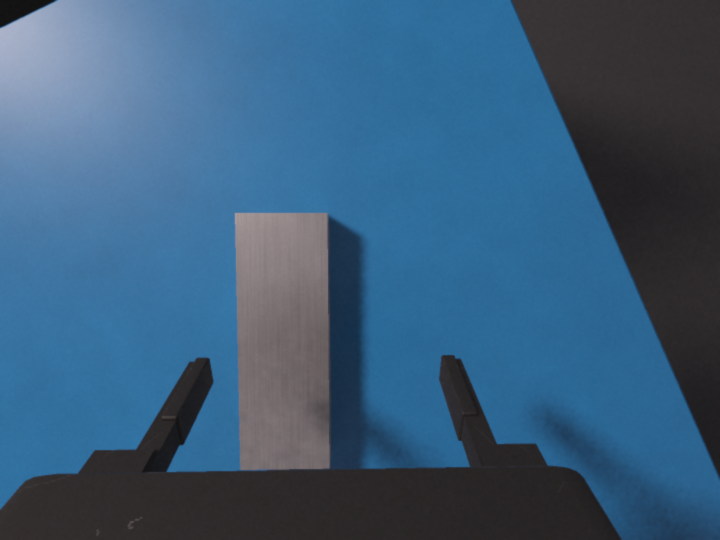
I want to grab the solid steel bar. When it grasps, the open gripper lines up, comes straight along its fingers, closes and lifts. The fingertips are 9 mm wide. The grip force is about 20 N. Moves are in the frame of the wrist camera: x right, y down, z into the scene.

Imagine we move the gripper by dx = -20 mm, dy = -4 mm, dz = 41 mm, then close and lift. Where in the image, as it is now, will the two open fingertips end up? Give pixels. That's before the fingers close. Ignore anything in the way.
(203, 341) and (384, 339)

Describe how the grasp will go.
It's held firmly, and lifts cleanly.

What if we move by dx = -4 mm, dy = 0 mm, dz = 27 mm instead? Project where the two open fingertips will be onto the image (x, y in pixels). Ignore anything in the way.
(225, 355) and (420, 353)

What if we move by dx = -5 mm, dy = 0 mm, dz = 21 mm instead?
(218, 358) and (419, 356)

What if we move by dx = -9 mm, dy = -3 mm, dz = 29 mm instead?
(214, 349) and (407, 347)

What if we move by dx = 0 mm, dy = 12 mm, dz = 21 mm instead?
(229, 384) and (430, 382)

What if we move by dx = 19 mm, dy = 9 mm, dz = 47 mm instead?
(283, 364) and (458, 362)

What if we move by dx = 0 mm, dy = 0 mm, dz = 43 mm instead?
(243, 348) and (422, 346)

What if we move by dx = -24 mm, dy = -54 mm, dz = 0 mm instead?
(149, 232) and (378, 231)

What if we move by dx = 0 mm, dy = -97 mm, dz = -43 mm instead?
(157, 69) and (468, 71)
